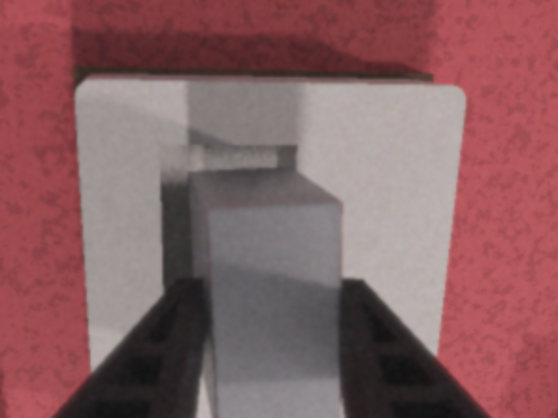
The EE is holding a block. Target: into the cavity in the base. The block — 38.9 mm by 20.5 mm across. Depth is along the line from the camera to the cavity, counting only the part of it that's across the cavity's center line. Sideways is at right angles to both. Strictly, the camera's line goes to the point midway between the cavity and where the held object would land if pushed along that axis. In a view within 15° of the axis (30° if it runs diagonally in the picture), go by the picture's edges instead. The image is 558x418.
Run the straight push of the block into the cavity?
No. Swing the block's rear end 2° farther from the camera, pivoting on its leading end. Twist it 3° clockwise, as seen from its rear end. Move the block 2.4 mm closer to the camera. Then guide it straight in.
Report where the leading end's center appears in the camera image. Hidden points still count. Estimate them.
(243, 263)
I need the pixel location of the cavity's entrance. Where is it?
(228, 256)
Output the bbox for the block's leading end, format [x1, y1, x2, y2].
[187, 166, 293, 354]
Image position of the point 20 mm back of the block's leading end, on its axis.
(258, 292)
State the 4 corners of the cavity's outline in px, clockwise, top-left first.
(159, 144), (297, 144), (289, 354), (164, 360)
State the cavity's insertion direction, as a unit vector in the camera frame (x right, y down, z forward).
[-0.19, -0.33, 0.92]
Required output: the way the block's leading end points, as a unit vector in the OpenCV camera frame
[-0.17, -0.30, 0.94]
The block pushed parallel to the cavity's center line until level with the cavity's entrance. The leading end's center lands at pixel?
(242, 261)
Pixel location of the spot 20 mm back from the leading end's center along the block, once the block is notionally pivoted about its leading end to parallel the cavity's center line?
(260, 295)
